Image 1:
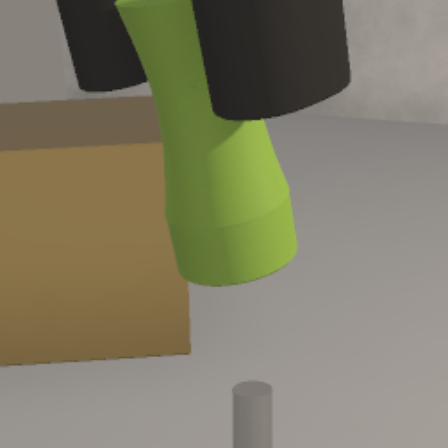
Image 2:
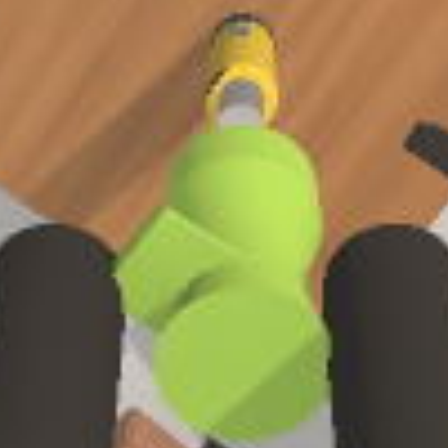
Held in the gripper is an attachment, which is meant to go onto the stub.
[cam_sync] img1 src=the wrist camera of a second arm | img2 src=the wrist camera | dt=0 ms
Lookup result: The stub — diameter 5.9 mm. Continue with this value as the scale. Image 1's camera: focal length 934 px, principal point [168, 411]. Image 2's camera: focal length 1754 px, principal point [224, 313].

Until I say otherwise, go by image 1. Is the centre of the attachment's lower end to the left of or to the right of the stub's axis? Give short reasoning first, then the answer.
Leading end at [237, 258], stub at [252, 388]
Gap along the axis ≈ 20.4 mm
Pushed straight on, it lands at [239, 393]
Its miss has a component of 13.2 px left
Scale that way ≈ 6.78 px/mm
Offset = 13.2 / 6.78 = 1.9 mm
Answer: left
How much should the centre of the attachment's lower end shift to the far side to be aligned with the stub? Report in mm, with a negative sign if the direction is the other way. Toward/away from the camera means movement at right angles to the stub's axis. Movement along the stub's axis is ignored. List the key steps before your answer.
Image 1: leading end at [237, 258], stub at [252, 388]
Image 2: leading end at [241, 192], stub at [240, 128]
Let g be the gap along the axis, d the offset away from image 1's camera, and s the offset to the right in image 1
s ≈ -2.0 mm
In image 1 it looks 17.9 mm out along the axis: 0.91 g + 0.41 d = 17.9
In image 2 it looks 0.3 mm across the axis (right is positive): -0.82 d + 0.58 s = 0.3
Solving: g = 20.5 mm, d = -1.8 mm
Answer: 1.8
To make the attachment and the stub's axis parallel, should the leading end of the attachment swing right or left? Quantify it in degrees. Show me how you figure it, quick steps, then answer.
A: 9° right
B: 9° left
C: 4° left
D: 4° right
Leading end at [237, 258]
30 mm back along its center line: [193, 33]
If it were straight, that would be at [234, 22]
The difference has a component of 40.4 px left
At about 8.18 px/mm, that's 40.4 / 8.18 = 4.9 mm
Its back end leans asin(4.9 / 30) = 9° that way, so its leading end points right
Answer: B
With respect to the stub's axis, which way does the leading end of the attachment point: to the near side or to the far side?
far side
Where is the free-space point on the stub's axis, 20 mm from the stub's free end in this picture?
[251, 257]
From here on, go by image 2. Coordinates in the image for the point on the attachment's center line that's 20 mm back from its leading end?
[243, 283]
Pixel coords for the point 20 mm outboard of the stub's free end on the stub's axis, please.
[239, 168]
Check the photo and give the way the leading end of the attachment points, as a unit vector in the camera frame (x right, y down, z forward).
[0.00, -0.52, 0.86]
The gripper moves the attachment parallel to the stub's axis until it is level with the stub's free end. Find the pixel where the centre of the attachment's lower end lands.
[242, 149]
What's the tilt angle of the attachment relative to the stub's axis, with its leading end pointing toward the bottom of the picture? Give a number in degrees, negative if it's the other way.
-12
